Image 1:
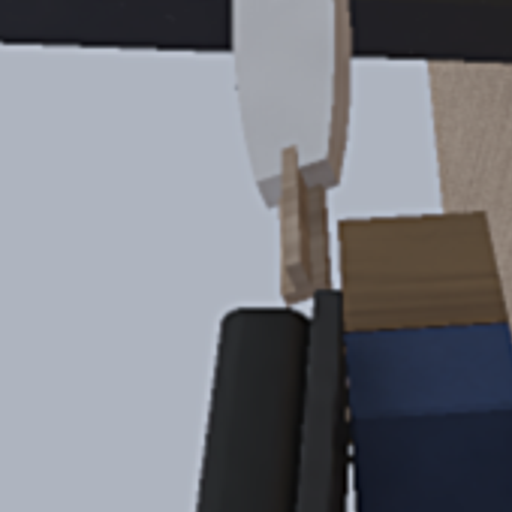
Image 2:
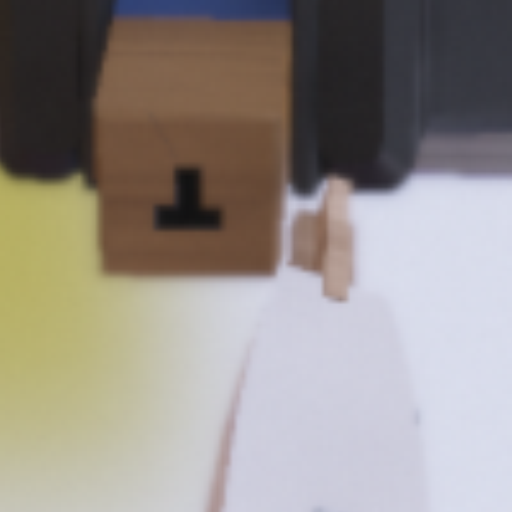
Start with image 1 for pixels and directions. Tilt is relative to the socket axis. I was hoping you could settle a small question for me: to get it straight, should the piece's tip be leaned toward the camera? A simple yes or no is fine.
Yes

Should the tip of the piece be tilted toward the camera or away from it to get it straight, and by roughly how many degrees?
Toward the camera, 2.7°

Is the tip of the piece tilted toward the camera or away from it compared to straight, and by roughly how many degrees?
Away from the camera, 2.7°

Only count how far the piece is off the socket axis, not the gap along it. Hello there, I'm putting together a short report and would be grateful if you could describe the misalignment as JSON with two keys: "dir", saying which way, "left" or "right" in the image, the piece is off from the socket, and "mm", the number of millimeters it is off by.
{"dir": "left", "mm": 8.6}
